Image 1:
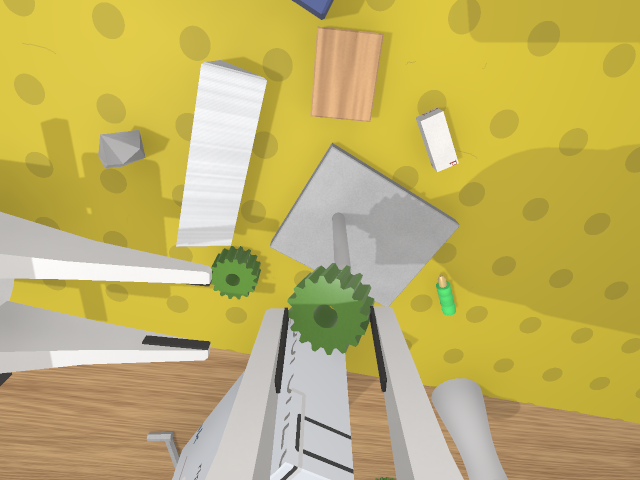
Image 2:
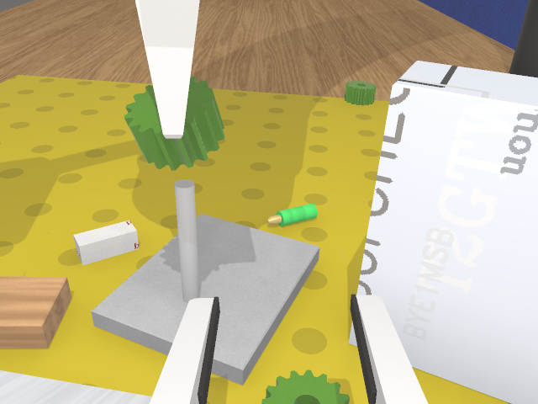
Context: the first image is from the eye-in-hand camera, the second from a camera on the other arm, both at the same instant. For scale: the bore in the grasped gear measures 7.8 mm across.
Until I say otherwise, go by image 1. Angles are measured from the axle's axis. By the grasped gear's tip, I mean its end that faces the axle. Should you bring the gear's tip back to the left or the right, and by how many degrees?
The left, 15°
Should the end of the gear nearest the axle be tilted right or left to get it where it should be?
left
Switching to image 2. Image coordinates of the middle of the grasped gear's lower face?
[183, 140]
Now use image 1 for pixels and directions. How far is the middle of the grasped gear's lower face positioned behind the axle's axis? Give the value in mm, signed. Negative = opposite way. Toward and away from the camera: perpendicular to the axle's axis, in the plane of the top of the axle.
0.4
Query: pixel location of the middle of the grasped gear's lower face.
[336, 299]
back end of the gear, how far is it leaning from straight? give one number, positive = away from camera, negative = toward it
-16°
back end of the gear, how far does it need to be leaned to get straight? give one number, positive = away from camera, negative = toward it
+16°
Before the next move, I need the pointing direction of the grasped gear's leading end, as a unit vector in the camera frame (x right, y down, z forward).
[0.29, -0.22, 0.93]
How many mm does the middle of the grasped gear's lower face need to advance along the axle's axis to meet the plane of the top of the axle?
16.5 mm
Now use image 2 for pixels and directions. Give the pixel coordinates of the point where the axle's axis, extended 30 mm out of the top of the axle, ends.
[179, 93]
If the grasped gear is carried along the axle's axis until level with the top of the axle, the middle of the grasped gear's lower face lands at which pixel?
[186, 187]
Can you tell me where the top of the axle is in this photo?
[184, 183]
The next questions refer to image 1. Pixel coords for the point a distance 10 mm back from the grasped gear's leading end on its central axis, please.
[328, 311]
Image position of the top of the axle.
[343, 271]
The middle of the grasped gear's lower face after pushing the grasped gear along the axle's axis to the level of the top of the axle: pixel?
[335, 273]
